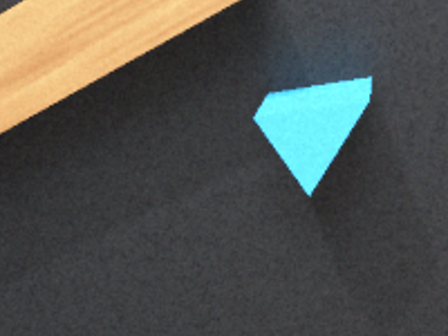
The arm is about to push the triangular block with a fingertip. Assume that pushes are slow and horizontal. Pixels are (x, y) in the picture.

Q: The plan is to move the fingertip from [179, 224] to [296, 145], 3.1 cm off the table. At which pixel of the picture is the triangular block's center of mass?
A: [314, 125]

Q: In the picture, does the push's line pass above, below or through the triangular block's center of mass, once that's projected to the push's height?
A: Through it

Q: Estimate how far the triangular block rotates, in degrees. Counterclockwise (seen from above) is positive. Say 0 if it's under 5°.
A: 0
